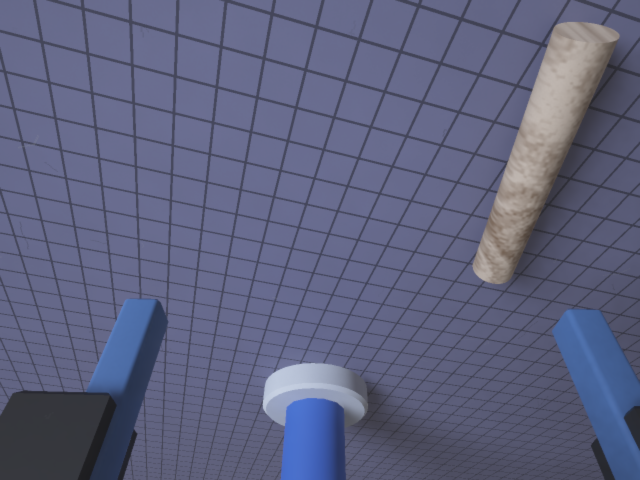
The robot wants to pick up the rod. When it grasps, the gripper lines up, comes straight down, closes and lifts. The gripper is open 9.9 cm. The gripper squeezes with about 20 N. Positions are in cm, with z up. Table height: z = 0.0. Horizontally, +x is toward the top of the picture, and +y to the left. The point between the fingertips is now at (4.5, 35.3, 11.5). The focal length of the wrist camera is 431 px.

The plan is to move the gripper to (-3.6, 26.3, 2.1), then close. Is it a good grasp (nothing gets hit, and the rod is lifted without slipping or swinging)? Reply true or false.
false

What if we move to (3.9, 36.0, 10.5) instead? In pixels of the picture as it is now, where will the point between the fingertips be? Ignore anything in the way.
(331, 294)

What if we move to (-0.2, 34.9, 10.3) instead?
(361, 364)
